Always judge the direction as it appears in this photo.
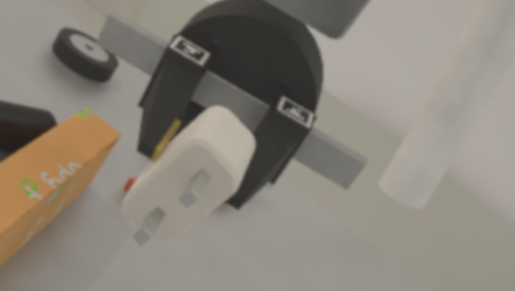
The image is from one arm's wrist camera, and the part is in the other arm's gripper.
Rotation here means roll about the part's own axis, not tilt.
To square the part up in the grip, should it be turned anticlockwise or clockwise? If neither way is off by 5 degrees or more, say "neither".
anticlockwise

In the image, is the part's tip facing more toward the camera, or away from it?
toward
